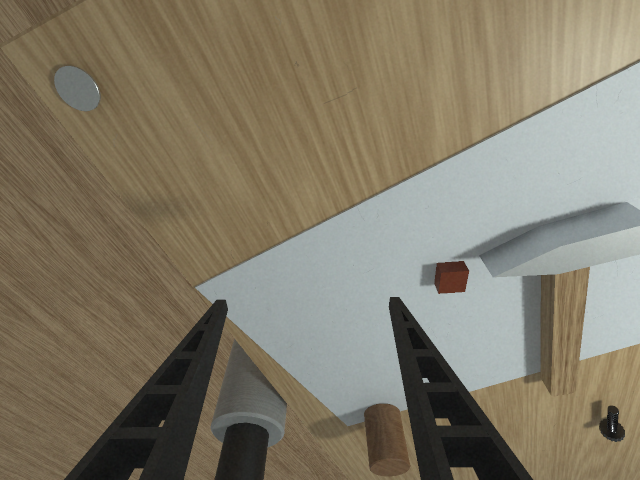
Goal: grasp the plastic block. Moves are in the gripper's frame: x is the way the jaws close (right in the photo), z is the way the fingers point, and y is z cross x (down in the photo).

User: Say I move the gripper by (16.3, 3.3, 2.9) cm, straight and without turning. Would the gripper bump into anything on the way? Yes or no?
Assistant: No

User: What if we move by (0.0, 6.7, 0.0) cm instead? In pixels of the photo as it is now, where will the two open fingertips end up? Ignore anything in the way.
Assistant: (248, 383) and (378, 382)

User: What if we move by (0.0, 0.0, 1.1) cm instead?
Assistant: (232, 288) and (385, 286)

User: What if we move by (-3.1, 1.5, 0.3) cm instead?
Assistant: (174, 320) and (325, 318)

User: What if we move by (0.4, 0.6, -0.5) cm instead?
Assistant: (235, 320) and (398, 317)

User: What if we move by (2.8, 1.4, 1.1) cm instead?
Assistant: (289, 307) and (436, 305)

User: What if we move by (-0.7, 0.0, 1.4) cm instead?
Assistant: (220, 284) and (371, 282)

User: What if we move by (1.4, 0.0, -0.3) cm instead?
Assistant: (254, 307) and (420, 305)
